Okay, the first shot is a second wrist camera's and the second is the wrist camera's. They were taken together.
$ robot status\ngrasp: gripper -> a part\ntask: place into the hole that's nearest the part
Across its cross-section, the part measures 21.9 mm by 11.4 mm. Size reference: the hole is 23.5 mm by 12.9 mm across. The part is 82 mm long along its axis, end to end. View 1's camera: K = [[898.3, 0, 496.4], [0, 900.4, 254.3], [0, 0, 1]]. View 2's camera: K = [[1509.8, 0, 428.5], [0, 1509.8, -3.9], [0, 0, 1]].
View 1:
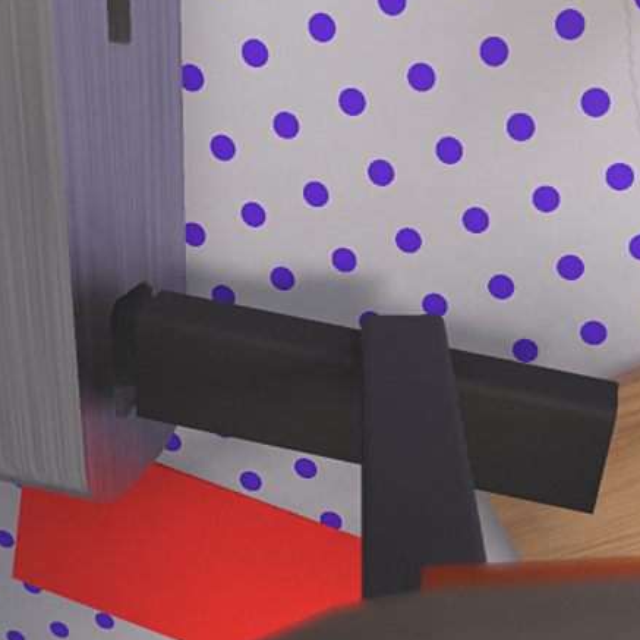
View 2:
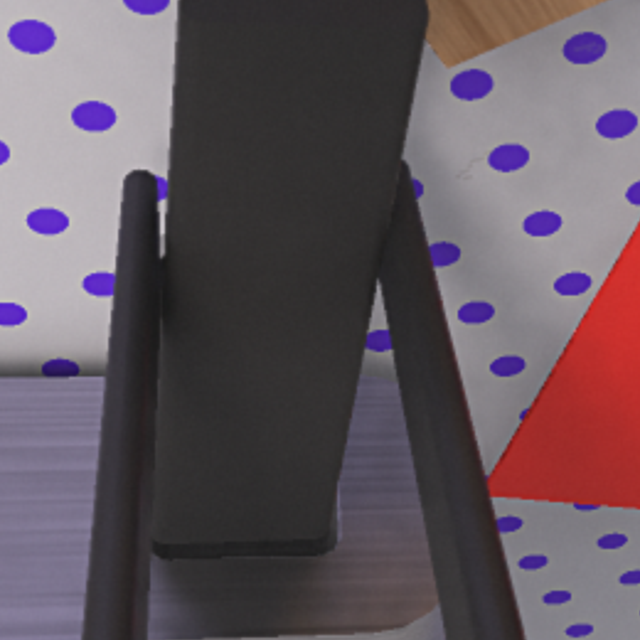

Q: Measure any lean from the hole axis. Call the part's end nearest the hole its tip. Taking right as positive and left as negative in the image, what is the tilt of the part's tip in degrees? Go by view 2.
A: -2°

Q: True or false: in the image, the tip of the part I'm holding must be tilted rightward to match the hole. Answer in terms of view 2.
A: True

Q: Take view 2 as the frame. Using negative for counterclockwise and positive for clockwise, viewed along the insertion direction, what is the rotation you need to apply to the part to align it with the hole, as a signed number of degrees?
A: +2°

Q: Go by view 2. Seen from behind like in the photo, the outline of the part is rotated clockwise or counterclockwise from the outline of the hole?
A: counterclockwise

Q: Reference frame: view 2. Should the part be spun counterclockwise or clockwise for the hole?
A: Clockwise

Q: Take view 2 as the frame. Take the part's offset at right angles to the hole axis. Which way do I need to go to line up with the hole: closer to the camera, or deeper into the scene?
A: Deeper into the scene.

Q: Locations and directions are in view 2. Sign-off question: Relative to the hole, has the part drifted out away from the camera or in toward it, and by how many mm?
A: In toward the camera, 1.1 mm

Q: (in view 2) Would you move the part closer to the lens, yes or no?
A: No

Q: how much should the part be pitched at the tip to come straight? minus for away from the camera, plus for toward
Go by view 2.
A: -2°

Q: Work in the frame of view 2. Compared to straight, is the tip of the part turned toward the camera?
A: Yes

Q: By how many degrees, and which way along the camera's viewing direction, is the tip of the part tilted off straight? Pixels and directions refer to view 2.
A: 2° toward the camera
